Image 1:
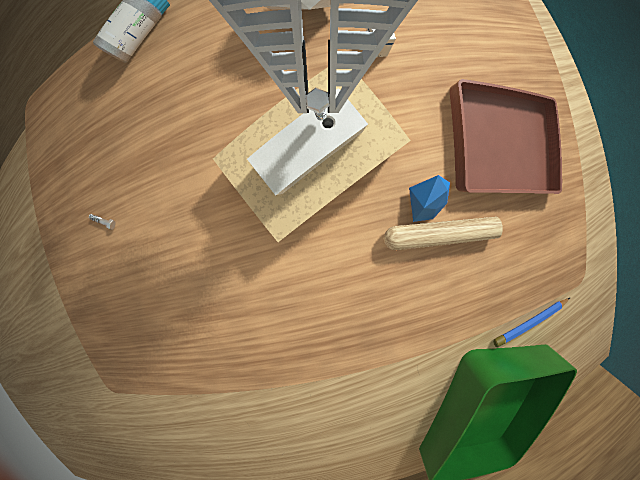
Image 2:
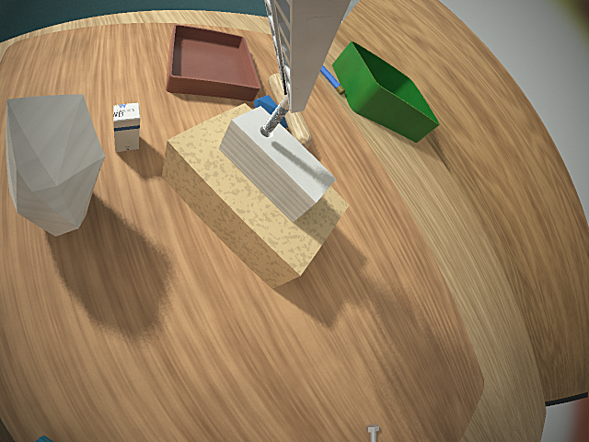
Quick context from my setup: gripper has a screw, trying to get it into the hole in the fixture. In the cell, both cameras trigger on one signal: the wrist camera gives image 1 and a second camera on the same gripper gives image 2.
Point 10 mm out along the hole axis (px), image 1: (327, 118)
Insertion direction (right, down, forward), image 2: [-0.50, 0.43, 0.75]
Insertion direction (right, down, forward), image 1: [0.00, -0.18, 0.98]
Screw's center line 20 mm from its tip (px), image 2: (286, 104)
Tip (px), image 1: (321, 115)
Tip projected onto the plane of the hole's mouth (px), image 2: (263, 135)
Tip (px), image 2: (267, 128)
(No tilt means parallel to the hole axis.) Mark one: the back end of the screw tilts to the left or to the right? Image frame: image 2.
right
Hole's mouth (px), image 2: (266, 131)
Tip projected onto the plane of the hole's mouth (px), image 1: (321, 117)
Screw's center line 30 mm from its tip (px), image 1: (318, 102)
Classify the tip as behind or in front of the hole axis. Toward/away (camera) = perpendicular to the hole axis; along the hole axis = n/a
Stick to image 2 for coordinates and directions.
In front
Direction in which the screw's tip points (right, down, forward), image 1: [0.03, -0.23, 0.97]
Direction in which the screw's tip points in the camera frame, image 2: [-0.55, 0.40, 0.73]
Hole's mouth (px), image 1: (327, 122)
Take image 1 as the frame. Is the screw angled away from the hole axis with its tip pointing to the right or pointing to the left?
Right
